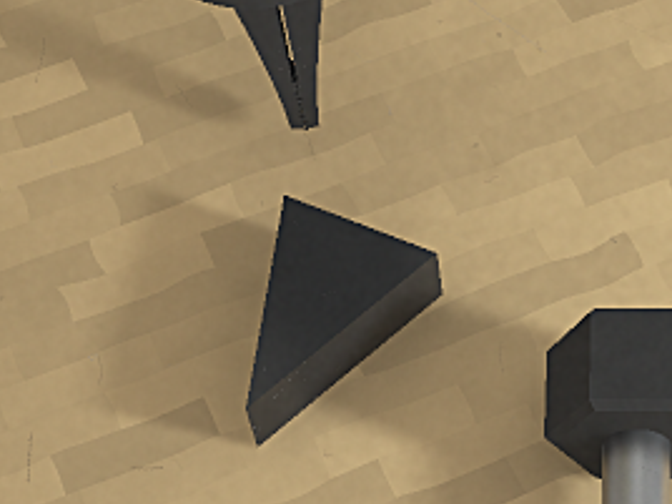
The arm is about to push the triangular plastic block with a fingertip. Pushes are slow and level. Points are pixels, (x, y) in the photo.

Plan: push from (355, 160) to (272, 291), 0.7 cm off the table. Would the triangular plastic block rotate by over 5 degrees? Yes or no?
Yes

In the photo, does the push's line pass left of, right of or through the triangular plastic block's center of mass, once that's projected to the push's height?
Left of it

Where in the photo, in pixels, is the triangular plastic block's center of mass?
(327, 304)

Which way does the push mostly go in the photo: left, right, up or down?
down
